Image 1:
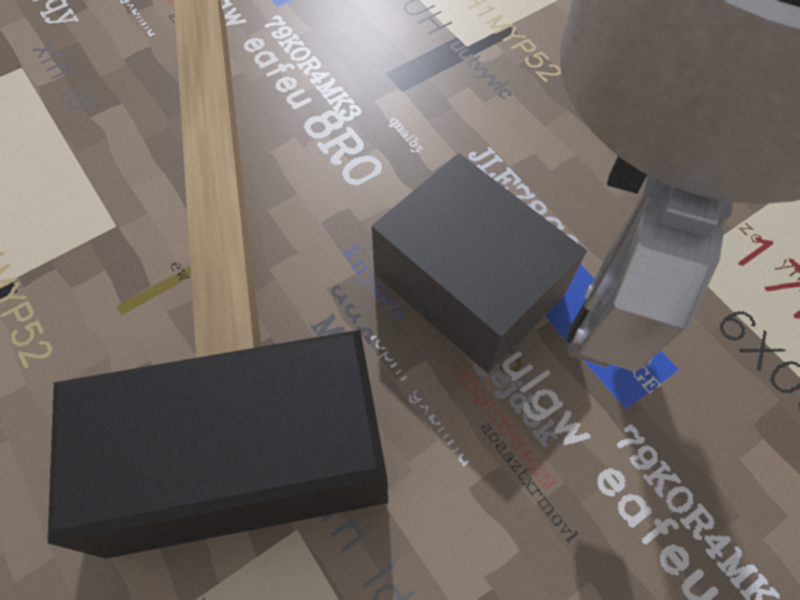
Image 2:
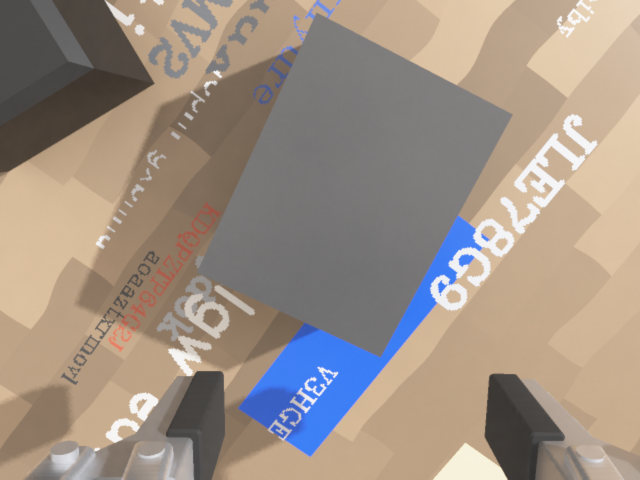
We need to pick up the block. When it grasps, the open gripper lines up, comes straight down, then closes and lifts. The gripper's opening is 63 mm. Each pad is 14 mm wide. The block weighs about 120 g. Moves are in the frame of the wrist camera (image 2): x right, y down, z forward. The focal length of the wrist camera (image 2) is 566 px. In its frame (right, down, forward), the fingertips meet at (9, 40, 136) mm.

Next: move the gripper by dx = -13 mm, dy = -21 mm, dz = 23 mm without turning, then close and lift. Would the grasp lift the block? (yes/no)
no

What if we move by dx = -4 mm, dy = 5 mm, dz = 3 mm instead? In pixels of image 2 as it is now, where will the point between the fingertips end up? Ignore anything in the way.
(338, 422)
